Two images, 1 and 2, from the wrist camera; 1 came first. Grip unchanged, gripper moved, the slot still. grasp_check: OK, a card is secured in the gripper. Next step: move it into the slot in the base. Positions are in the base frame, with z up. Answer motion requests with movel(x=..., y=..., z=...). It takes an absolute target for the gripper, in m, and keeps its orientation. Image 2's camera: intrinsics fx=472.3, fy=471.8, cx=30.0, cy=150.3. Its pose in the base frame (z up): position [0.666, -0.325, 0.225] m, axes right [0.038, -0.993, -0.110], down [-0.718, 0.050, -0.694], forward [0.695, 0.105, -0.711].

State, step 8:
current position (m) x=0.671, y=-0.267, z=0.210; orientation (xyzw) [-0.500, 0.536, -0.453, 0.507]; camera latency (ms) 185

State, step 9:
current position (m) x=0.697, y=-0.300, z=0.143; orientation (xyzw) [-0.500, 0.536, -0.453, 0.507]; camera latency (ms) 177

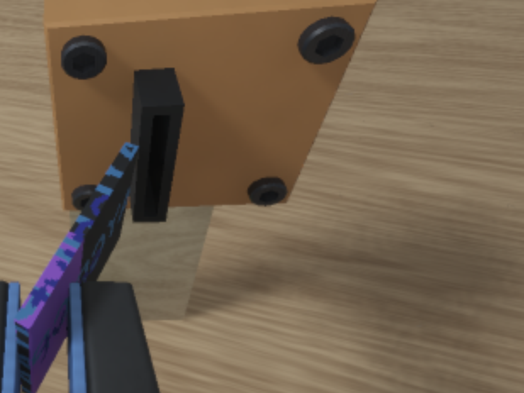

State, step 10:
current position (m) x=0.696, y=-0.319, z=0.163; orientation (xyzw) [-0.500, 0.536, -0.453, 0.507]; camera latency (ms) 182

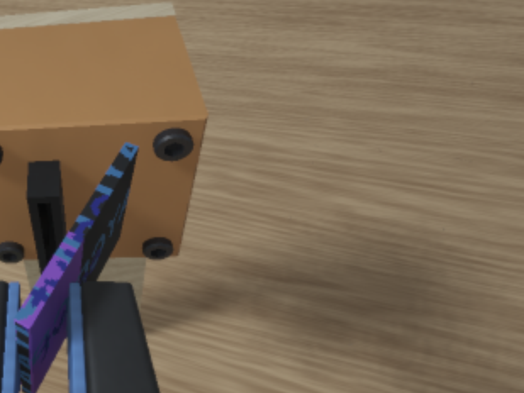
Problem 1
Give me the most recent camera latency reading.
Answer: 182 ms
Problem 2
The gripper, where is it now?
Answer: x=0.696, y=-0.319, z=0.163
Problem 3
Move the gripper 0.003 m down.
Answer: movel(x=0.696, y=-0.319, z=0.160)
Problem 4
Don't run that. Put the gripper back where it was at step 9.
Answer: movel(x=0.697, y=-0.300, z=0.143)
